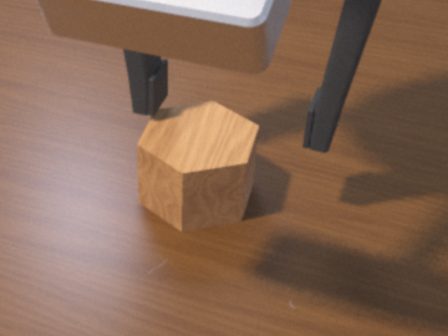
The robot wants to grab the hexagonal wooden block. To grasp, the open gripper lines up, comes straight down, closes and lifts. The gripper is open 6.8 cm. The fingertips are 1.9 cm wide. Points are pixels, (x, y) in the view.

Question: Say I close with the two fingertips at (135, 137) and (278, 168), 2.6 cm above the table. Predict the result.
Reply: It's held firmly, and lifts cleanly.
